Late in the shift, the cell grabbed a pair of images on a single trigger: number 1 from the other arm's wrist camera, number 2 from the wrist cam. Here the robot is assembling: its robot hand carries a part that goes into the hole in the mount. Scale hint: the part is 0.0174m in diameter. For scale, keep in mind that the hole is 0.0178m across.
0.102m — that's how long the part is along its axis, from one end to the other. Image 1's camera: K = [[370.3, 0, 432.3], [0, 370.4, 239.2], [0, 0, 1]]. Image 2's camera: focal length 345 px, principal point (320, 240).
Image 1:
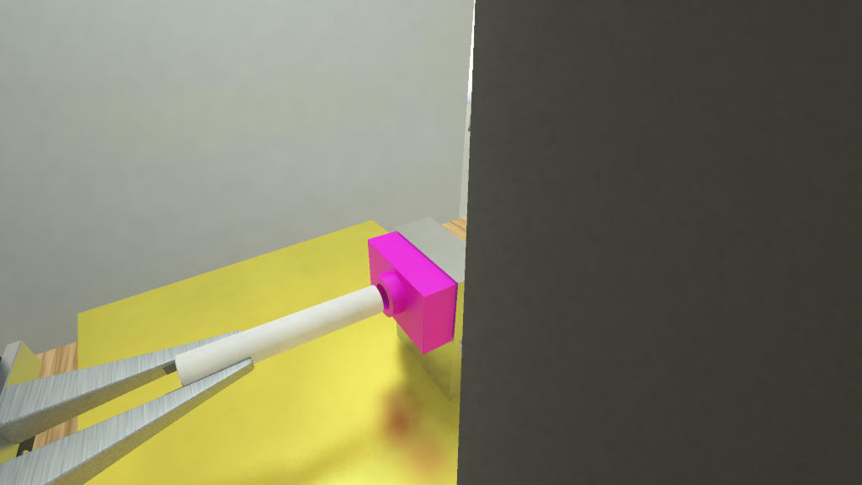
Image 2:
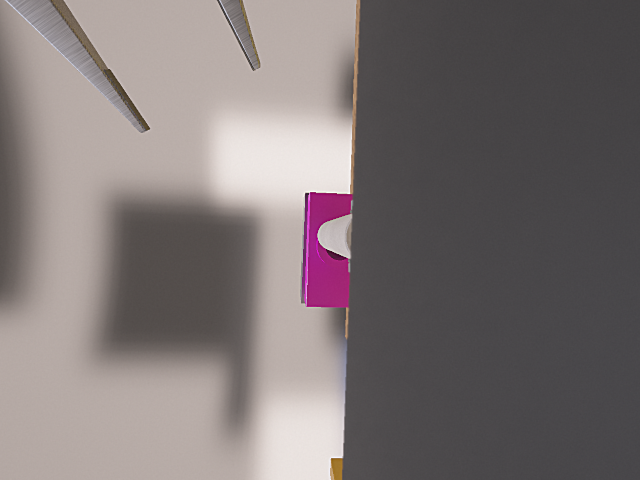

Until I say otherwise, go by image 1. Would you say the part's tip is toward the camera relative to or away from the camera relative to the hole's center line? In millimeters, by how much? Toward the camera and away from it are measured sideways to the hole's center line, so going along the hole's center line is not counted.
Toward, 9 mm
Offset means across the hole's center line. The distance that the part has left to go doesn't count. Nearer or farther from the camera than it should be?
nearer
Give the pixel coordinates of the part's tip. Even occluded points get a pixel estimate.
(377, 298)
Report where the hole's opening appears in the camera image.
(382, 296)
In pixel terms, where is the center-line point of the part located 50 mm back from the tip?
(293, 330)
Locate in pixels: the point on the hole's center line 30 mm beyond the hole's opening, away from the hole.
(337, 314)
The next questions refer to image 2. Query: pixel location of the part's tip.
(332, 235)
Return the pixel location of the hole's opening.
(339, 245)
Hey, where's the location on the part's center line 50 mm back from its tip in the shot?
(345, 236)
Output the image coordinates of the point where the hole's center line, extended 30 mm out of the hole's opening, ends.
(347, 247)
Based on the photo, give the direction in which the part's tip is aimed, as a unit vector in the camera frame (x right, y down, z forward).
[-0.09, -0.02, 1.00]
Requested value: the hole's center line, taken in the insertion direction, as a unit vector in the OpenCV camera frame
[-0.09, -0.02, 1.00]
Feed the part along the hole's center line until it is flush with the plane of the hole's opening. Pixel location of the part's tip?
(330, 235)
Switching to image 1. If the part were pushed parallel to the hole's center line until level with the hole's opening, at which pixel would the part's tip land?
(387, 295)
